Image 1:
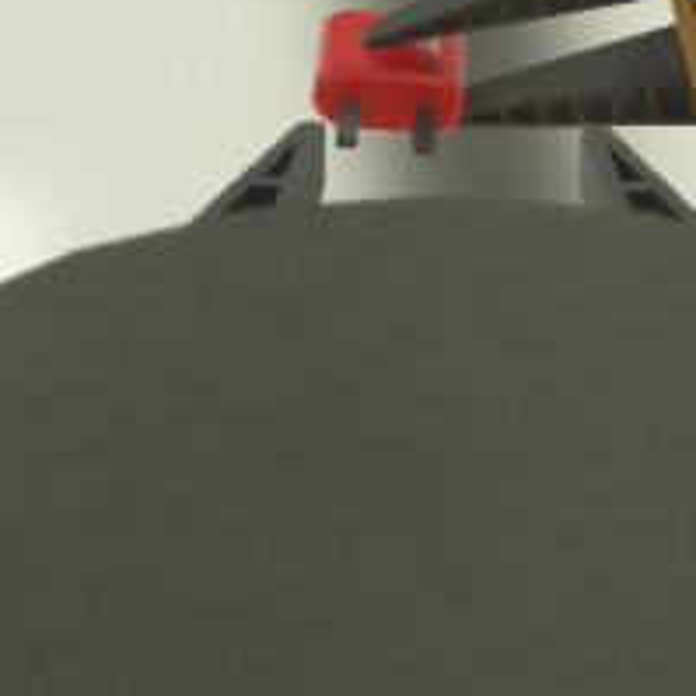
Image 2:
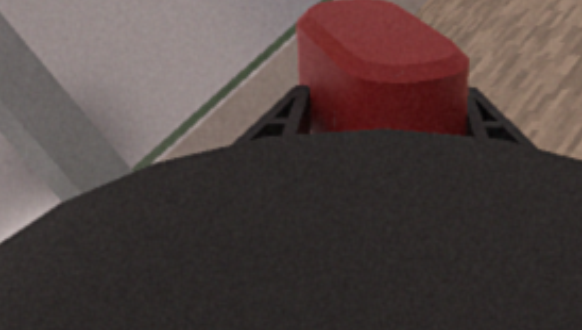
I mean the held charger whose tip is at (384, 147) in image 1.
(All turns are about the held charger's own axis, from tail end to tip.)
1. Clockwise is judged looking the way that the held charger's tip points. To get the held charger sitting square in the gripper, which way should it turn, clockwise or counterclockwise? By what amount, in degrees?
clockwise, 24 degrees

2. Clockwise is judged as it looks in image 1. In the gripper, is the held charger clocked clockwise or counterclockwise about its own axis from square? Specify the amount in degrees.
clockwise, 24 degrees

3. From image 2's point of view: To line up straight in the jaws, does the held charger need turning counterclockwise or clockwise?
clockwise

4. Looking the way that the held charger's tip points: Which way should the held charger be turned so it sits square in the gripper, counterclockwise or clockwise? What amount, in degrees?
clockwise, 24 degrees
